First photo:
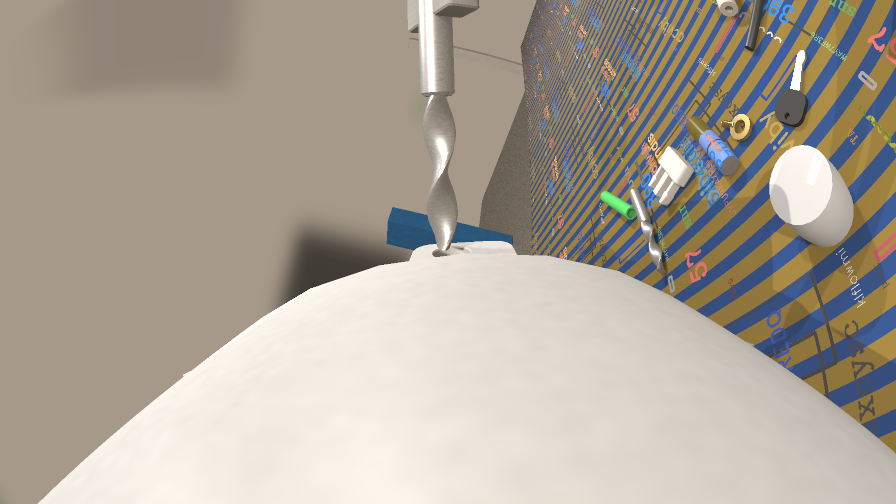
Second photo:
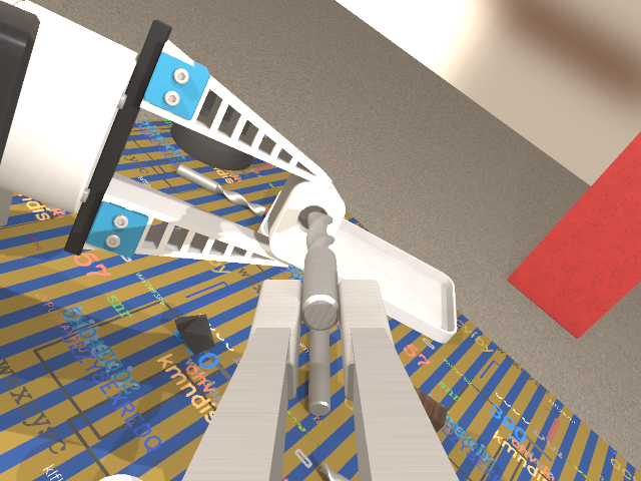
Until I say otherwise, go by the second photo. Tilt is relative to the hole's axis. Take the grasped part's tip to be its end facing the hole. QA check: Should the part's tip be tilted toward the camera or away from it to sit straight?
The tip should be tilted 3° toward the camera.
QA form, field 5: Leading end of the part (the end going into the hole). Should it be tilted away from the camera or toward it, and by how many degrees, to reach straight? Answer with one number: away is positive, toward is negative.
-3°
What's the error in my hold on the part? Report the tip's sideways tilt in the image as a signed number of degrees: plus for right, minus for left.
6°
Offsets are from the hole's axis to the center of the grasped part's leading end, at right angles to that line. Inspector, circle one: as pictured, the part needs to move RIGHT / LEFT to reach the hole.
Left
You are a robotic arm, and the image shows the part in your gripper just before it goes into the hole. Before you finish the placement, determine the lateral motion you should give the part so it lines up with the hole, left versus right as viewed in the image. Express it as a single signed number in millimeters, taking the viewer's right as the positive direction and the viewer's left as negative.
-2.9 mm
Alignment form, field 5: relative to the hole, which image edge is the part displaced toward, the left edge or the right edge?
Right edge
